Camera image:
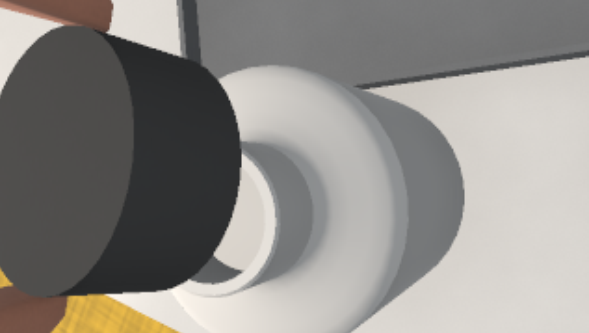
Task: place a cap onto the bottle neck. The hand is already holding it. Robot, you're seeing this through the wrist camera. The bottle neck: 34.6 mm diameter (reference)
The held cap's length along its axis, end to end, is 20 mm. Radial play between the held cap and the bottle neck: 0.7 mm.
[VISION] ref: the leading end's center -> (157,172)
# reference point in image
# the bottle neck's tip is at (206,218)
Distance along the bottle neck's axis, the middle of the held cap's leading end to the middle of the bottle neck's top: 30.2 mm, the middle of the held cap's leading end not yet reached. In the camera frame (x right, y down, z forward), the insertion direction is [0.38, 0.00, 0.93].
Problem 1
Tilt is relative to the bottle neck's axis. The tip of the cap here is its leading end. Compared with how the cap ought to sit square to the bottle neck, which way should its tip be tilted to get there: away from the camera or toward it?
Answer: Away from the camera
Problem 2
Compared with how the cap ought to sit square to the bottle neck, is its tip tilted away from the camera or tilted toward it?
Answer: Toward it
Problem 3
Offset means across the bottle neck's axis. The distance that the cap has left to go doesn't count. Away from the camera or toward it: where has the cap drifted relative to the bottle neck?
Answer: Toward it
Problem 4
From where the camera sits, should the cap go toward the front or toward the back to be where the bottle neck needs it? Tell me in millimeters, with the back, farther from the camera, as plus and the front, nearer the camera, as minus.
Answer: +9.7 mm
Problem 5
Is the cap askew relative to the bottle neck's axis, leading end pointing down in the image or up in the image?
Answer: Down
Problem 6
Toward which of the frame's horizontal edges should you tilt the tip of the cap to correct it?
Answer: Toward the top edge
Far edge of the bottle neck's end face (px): (143,223)
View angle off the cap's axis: 51°
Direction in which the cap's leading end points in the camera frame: [0.61, 0.12, 0.78]
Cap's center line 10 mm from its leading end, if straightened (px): (119,173)
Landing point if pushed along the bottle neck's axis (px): (242,170)
